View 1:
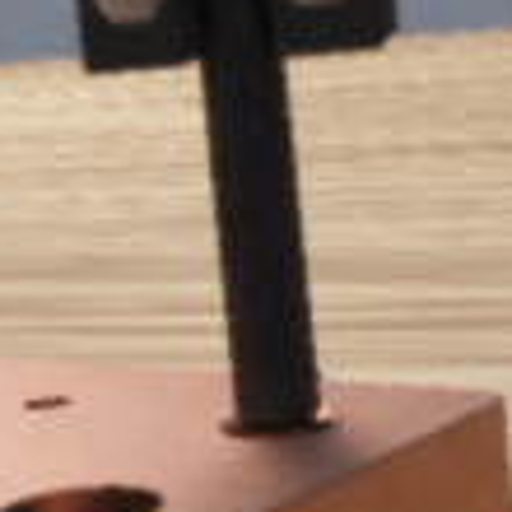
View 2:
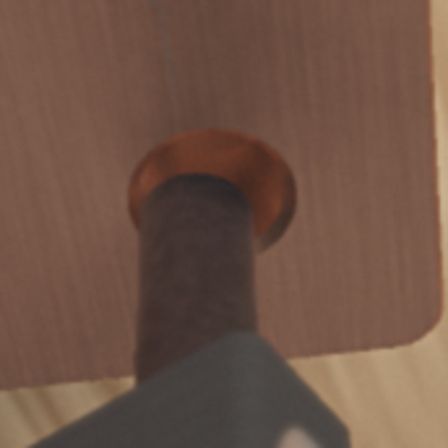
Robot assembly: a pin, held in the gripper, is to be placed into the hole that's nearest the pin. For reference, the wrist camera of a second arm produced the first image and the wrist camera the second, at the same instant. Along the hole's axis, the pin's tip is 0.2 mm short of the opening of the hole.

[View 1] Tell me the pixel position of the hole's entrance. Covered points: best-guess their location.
(282, 422)
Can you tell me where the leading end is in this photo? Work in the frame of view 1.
(279, 424)
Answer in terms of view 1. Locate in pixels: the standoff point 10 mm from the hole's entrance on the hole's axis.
(271, 313)
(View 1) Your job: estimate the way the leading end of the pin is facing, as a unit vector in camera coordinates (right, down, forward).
[0.10, 0.99, 0.04]
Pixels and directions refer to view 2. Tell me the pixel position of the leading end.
(195, 210)
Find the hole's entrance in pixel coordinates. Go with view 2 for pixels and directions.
(212, 200)
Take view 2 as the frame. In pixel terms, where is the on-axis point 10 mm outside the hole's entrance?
(214, 290)
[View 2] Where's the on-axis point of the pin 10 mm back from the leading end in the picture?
(197, 301)
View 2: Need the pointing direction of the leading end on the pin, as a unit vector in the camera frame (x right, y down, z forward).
[0.01, -0.66, 0.75]
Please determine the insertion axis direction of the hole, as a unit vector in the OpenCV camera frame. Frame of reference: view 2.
[0.01, -0.66, 0.75]
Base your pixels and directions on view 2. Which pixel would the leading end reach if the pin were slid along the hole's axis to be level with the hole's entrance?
(195, 209)
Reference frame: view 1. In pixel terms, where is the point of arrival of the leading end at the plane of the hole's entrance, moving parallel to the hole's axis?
(279, 426)
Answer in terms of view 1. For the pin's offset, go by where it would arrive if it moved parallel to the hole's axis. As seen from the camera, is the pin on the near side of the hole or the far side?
near
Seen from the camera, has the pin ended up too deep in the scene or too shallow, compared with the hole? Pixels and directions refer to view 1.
Too shallow
